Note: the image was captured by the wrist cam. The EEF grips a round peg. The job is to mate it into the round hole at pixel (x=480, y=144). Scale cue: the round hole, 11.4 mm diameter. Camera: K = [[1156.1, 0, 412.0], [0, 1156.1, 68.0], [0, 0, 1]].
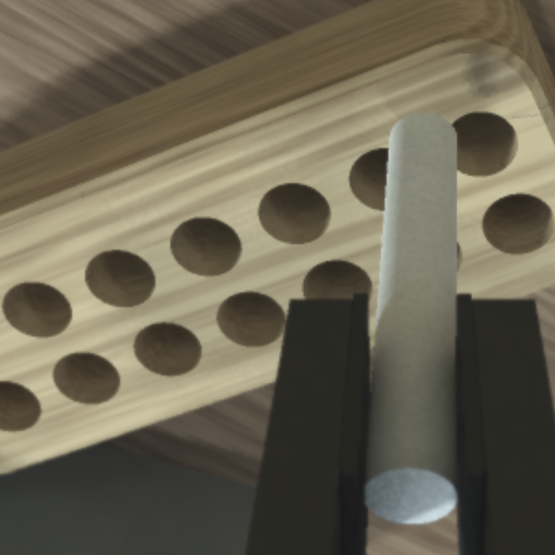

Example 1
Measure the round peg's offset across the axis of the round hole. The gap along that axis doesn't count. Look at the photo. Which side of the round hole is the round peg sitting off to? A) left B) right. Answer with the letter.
A

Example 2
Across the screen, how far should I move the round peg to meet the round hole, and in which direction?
8 mm to the right

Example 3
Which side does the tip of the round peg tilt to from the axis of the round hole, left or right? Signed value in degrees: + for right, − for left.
+2

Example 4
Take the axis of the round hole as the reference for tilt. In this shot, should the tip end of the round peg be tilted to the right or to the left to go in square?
It should be tilted to the left.

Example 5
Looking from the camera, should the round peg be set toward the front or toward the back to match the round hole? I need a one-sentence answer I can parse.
It should be set toward the back.

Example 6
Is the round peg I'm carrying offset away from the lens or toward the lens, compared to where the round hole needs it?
It's offset toward the lens.

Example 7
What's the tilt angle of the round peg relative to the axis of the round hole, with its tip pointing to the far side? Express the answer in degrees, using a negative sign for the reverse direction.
-10
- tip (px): (423, 139)
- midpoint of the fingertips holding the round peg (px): (412, 372)
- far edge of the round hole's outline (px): (481, 176)
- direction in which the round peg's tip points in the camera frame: [0.03, -0.59, 0.81]
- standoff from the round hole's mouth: 8 mm
